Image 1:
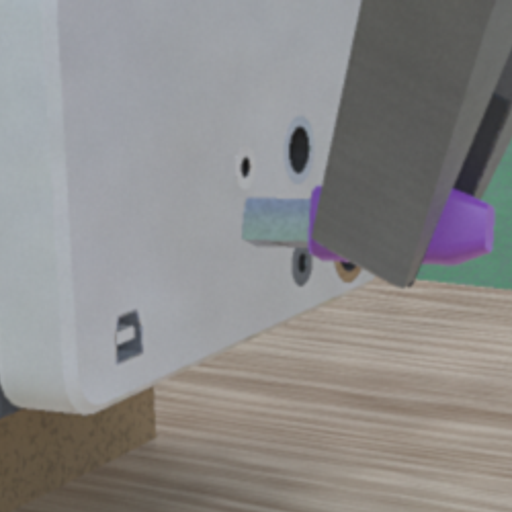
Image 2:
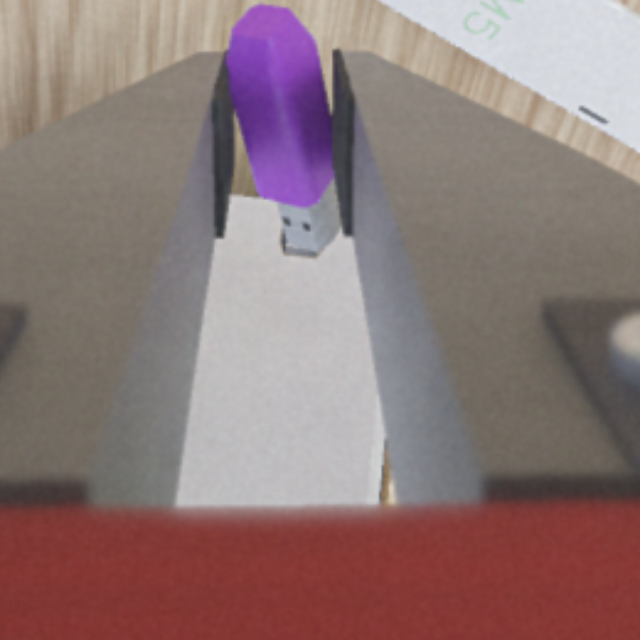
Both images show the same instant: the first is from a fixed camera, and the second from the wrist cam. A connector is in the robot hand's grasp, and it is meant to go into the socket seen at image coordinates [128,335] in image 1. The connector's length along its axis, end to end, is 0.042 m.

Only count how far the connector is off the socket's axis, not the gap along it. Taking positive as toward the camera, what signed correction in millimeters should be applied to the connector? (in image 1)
-10 mm

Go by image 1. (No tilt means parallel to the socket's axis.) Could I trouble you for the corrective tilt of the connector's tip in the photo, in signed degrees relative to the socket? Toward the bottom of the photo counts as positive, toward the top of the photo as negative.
-3°

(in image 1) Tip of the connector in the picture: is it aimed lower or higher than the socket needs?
lower

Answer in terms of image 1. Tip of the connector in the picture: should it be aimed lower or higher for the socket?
higher

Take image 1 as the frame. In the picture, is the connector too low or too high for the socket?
It's too high in the picture.

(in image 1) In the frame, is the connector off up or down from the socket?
up

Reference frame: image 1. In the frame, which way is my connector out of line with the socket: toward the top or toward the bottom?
top

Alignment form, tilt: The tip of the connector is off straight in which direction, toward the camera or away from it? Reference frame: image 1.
The tip is off straight by 10° toward the camera.
